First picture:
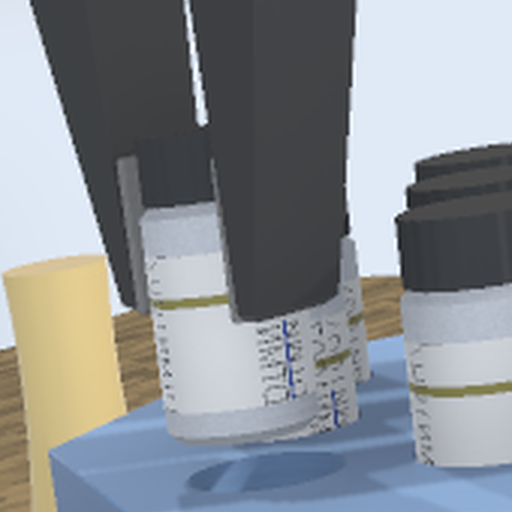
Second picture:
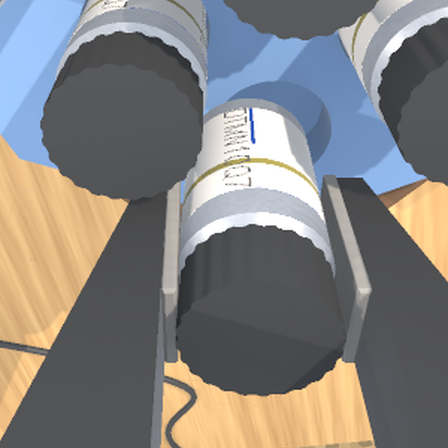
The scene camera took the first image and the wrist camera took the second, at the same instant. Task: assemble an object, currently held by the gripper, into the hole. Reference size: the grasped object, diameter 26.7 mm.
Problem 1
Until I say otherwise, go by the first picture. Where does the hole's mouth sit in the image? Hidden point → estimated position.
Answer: (267, 471)

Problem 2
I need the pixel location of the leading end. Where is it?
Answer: (244, 432)

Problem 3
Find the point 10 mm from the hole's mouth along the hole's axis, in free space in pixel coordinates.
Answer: (260, 416)

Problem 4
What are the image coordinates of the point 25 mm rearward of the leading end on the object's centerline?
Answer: (227, 293)

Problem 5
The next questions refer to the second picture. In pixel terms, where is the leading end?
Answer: (247, 145)

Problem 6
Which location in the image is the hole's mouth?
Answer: (272, 133)

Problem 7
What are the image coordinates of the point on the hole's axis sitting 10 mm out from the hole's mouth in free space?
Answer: (276, 157)

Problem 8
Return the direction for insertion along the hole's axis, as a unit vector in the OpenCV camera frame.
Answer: [0.02, -0.52, 0.85]

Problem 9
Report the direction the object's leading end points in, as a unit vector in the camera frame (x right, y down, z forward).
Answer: [0.04, -0.50, 0.86]

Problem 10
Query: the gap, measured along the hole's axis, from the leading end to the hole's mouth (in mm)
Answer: 6.3

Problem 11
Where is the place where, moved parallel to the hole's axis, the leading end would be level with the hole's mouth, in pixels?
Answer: (245, 130)

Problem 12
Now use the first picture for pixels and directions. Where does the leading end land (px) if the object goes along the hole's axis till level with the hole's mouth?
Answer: (248, 466)

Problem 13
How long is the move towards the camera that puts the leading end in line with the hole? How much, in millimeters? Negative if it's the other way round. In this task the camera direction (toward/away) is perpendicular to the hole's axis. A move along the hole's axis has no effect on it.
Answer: 5.6

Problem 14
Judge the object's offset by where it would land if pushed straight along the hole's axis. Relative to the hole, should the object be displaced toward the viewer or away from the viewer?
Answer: Toward the viewer

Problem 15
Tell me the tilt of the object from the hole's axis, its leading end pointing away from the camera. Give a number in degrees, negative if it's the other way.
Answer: -2

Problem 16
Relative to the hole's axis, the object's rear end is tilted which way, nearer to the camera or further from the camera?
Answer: Further
